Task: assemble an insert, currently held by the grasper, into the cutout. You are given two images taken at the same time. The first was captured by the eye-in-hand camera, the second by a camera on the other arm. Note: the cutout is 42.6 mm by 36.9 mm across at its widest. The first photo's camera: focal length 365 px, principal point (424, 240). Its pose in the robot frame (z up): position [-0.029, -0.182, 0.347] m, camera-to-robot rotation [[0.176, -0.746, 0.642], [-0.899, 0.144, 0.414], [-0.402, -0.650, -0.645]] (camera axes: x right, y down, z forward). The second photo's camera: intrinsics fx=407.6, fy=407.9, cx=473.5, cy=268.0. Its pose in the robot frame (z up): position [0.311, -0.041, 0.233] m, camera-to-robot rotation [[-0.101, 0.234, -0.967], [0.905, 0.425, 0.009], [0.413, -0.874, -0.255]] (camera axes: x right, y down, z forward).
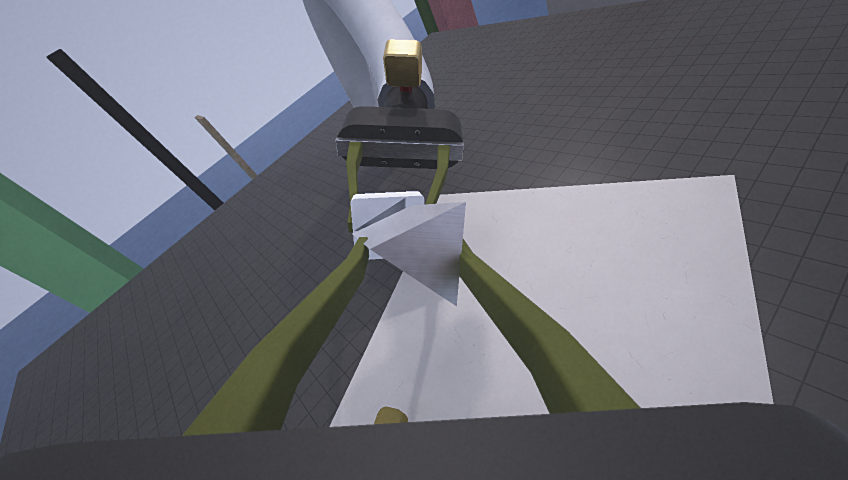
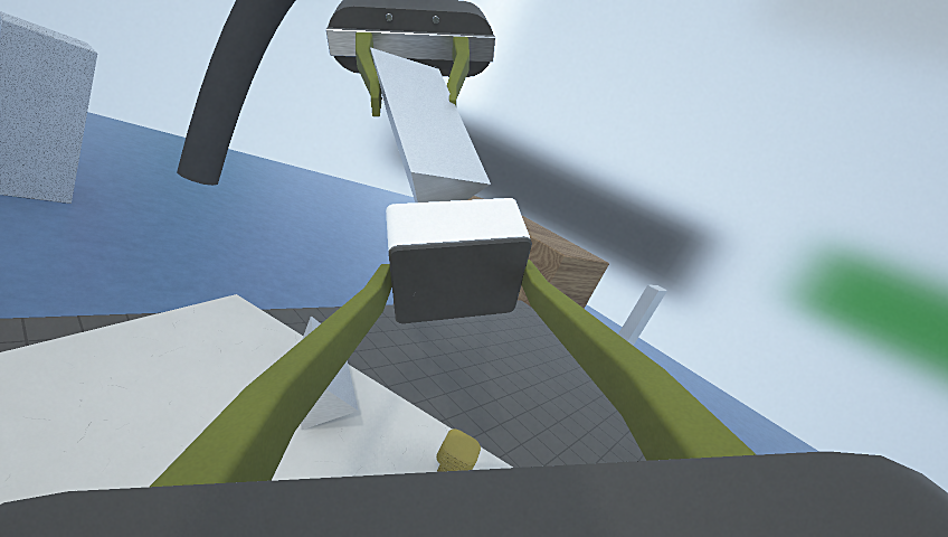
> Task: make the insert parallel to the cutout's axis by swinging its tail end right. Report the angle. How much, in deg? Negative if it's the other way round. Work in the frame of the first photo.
-8
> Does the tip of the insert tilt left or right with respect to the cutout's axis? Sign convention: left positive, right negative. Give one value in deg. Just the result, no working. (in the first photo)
8
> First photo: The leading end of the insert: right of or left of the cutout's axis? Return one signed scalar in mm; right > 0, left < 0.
-0.3
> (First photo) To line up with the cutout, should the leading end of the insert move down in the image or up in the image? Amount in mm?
Down, 1.2 mm
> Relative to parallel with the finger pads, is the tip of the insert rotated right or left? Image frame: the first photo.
Left
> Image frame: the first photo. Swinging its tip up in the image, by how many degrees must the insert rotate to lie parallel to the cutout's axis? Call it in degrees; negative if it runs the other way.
10
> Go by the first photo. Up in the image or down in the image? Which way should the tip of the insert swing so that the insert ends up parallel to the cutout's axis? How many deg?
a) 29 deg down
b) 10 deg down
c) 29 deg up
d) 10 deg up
d
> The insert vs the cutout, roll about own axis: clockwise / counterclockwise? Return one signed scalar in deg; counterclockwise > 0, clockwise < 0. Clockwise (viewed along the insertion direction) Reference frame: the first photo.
-9
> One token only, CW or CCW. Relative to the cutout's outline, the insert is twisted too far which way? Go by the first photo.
CW
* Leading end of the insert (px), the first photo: (390, 236)
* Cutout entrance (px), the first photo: (389, 228)
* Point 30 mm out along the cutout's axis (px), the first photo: (391, 238)
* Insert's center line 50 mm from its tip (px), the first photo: (407, 243)
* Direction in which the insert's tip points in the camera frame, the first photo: [-0.26, -0.08, 0.96]
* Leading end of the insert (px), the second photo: (442, 196)
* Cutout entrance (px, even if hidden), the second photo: (450, 241)
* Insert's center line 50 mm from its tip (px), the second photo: (417, 127)
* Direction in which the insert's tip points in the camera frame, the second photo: [0.31, 0.82, -0.48]
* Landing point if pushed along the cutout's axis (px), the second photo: (451, 239)
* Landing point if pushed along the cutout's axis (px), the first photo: (389, 226)
